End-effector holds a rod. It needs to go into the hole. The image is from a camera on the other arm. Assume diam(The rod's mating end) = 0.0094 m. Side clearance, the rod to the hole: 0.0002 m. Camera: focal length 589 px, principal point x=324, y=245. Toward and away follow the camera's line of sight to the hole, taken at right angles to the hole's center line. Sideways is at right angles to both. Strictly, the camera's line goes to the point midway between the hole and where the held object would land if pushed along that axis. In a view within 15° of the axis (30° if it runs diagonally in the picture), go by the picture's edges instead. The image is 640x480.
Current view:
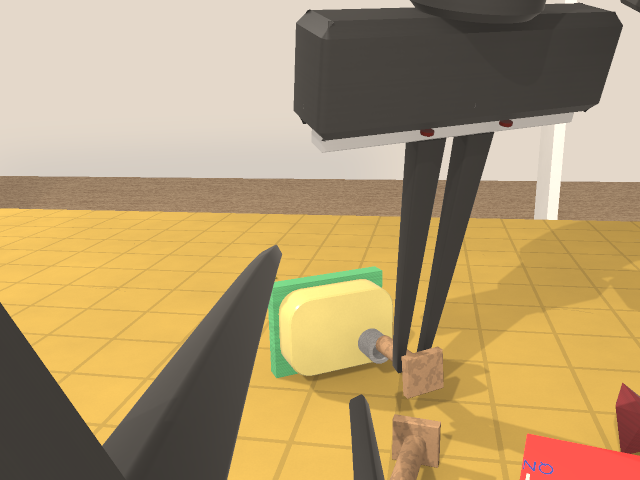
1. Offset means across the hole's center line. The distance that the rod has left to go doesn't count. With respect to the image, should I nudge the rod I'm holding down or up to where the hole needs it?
down

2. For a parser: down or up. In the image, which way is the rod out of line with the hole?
up

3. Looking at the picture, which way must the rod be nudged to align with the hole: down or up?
Down

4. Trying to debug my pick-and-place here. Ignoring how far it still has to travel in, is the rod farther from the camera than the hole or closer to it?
Closer

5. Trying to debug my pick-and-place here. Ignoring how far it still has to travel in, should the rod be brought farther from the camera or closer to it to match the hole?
Farther

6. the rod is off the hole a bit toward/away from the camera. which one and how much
toward, 3.4 mm

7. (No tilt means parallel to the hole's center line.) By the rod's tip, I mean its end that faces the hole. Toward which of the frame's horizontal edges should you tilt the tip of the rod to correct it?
Toward the top edge

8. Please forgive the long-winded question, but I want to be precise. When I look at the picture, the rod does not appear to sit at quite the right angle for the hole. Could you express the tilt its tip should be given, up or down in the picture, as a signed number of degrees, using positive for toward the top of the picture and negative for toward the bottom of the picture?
+2°
